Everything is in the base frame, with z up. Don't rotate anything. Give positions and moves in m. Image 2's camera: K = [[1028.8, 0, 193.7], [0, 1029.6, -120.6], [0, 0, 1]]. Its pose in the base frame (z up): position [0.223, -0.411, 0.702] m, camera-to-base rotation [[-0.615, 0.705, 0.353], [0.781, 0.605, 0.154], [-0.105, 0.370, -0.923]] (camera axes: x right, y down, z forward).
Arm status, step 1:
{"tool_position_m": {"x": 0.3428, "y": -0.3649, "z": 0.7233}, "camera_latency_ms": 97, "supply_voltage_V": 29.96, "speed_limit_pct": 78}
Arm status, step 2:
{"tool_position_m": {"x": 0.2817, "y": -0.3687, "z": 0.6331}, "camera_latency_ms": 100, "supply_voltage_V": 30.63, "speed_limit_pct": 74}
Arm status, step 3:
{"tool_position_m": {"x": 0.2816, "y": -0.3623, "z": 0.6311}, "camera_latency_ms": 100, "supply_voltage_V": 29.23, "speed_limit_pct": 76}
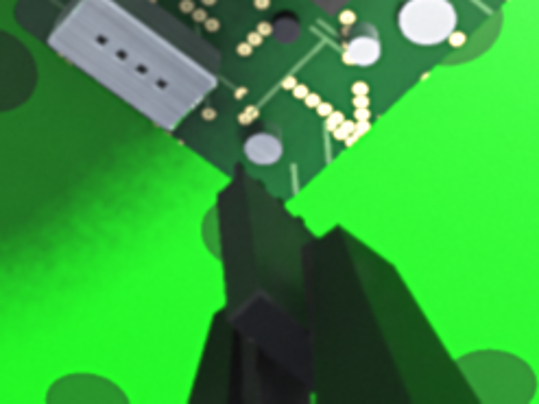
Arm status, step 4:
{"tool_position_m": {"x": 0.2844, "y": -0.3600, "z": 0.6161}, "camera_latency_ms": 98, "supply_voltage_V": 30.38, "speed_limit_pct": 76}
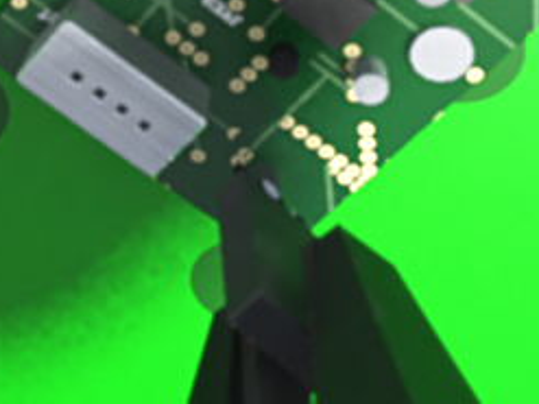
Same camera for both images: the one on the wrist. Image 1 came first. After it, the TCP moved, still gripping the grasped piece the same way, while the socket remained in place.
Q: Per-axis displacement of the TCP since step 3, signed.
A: {"x": 0.0028, "y": 0.0023, "z": -0.0150}
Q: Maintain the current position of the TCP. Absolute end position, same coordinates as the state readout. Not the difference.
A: {"x": 0.2844, "y": -0.3600, "z": 0.6161}
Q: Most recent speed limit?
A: 76%
